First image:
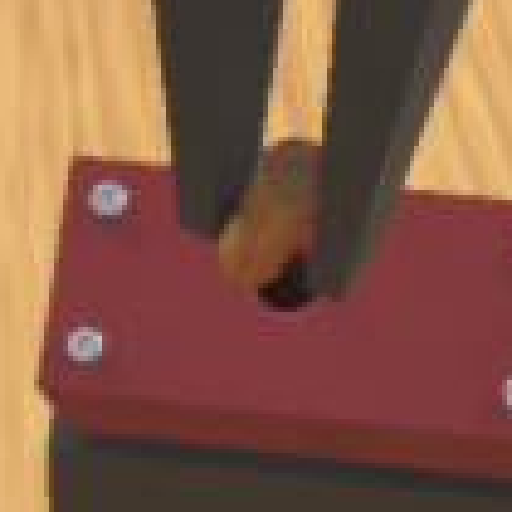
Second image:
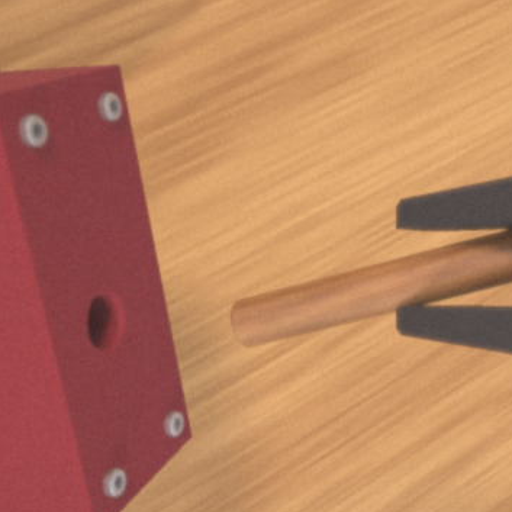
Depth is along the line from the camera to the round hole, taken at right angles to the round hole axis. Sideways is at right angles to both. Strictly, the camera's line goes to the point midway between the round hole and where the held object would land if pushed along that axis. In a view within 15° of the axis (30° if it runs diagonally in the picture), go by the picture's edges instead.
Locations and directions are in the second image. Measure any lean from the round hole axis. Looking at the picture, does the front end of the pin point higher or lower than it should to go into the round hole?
lower

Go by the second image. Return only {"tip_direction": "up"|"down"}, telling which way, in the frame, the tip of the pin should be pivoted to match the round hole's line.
{"tip_direction": "up"}

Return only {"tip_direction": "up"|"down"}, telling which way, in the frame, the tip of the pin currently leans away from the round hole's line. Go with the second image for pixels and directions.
{"tip_direction": "down"}

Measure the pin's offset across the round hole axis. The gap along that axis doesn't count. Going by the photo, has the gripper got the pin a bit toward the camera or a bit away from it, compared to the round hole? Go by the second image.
A bit away from the camera, 3 mm.

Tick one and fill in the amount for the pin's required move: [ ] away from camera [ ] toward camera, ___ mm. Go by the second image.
Toward camera, 3 mm
